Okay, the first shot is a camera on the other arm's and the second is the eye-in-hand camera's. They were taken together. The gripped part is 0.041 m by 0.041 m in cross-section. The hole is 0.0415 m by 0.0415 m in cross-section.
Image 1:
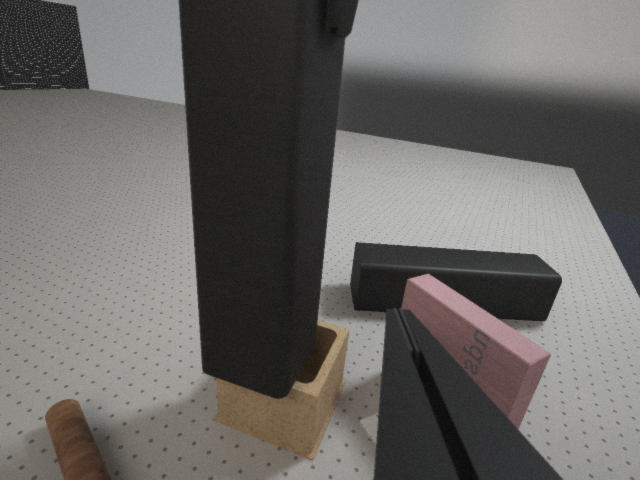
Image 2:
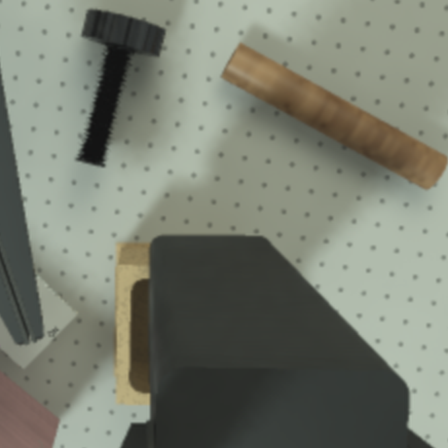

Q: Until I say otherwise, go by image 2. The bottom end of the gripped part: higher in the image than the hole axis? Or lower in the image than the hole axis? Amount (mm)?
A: 16.4 mm higher
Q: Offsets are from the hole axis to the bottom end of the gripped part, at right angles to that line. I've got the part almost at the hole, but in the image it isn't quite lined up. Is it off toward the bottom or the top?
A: top
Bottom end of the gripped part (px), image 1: [261, 354]
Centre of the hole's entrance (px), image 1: [287, 343]
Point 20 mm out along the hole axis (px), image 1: [289, 311]
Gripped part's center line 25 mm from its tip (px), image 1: [263, 310]
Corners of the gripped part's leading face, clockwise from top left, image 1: [244, 318], [317, 340], [284, 401], [197, 371]
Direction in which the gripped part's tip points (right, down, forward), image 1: [-0.08, 0.90, 0.42]
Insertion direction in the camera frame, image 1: [-0.08, 0.90, 0.42]
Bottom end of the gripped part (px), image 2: [209, 294]
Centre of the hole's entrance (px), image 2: [189, 337]
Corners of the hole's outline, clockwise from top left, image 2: [130, 278], [252, 280], [246, 396], [128, 392]
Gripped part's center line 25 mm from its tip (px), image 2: [215, 312]
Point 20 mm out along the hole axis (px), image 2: [192, 354]
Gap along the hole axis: 4.0 mm
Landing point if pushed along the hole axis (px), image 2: [208, 292]
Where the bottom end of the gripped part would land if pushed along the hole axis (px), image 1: [261, 361]
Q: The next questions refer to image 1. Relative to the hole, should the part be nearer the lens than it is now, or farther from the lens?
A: Farther
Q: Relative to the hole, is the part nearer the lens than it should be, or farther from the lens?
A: Nearer
